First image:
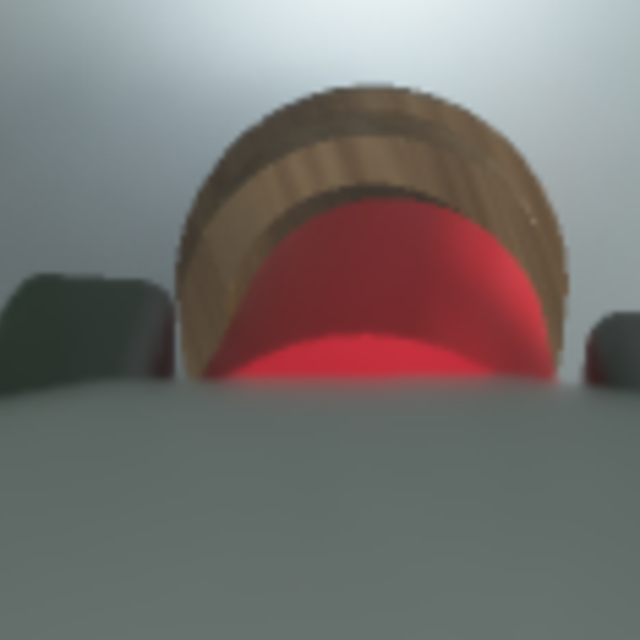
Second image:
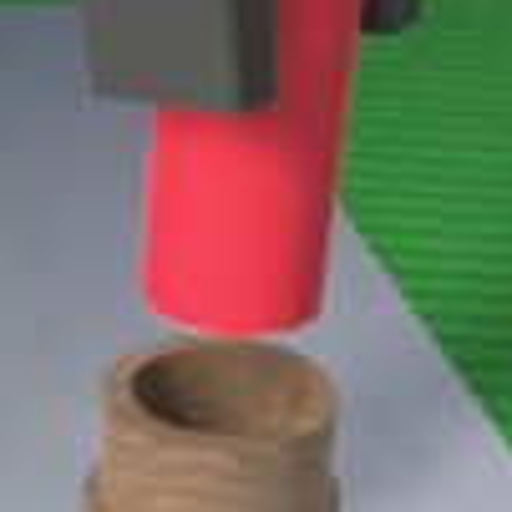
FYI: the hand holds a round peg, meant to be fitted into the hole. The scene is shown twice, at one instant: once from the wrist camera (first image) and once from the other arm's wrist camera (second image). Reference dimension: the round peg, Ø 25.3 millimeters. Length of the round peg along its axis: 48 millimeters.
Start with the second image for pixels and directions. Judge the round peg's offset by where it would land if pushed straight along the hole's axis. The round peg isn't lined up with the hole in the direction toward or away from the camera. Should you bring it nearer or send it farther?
Farther
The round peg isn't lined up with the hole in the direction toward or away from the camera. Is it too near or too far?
Too near
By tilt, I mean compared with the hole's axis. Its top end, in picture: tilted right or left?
right
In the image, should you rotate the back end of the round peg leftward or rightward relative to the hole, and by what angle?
Leftward, 1.8°
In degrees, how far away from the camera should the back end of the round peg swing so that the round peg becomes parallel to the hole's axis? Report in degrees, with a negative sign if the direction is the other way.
-1.5
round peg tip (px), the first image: (389, 356)
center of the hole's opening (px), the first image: (371, 329)
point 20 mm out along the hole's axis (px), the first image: (371, 389)
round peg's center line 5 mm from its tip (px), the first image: (387, 371)
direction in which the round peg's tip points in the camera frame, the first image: [0.05, -0.31, 0.95]
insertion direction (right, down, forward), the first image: [0.01, -0.32, 0.95]
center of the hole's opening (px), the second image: (219, 389)
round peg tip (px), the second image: (231, 295)
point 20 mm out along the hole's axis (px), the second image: (228, 260)
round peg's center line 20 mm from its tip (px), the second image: (245, 155)
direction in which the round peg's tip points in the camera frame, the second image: [-0.08, 0.79, 0.61]
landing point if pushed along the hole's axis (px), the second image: (224, 397)
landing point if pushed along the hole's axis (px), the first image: (387, 312)
